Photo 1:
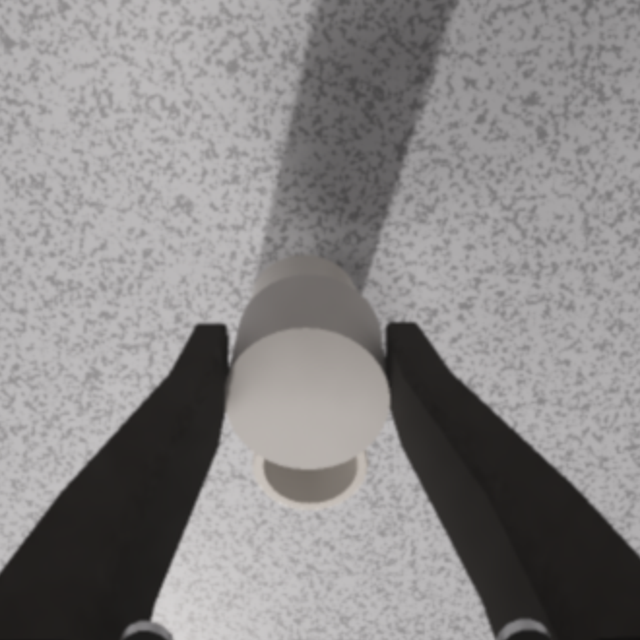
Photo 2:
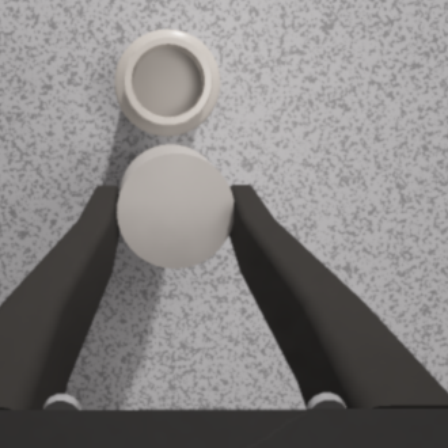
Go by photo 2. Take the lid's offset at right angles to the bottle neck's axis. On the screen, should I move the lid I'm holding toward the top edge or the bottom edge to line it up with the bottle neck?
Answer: top
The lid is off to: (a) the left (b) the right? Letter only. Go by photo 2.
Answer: b
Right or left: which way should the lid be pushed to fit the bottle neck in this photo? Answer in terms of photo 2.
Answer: It should be pushed to the left.
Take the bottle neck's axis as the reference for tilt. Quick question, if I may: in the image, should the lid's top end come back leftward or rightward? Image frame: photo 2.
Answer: It should come back 3° leftward.
